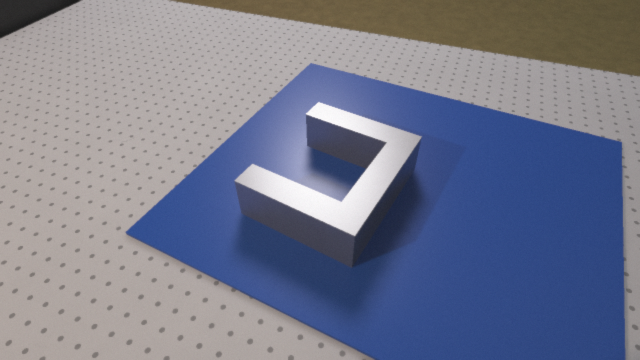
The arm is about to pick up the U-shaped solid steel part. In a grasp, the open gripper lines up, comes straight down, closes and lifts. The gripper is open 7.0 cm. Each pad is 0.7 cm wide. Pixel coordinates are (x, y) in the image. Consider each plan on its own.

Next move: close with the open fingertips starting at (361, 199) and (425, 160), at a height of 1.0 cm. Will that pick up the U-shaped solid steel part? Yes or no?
No

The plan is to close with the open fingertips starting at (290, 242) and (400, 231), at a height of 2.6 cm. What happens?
It slips out as the fingers close.

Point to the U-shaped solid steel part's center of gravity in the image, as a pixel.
(344, 179)
